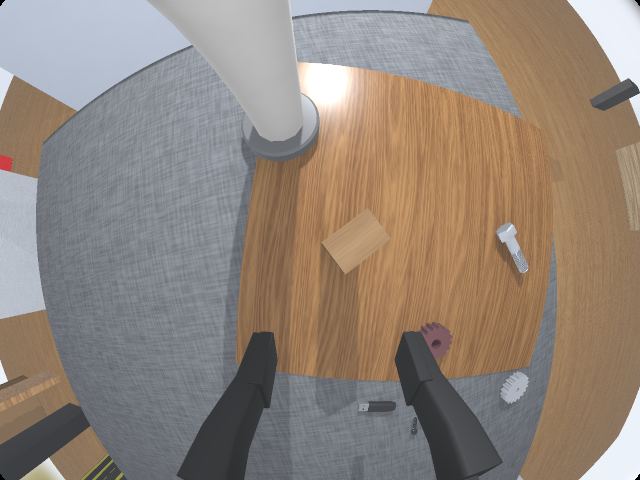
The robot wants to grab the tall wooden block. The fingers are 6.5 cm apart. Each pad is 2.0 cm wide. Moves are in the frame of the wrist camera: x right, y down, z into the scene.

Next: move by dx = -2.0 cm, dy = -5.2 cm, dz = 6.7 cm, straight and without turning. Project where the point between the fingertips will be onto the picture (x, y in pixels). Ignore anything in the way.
(306, 245)

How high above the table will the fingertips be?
8.0 cm

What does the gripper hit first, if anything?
The tall wooden block
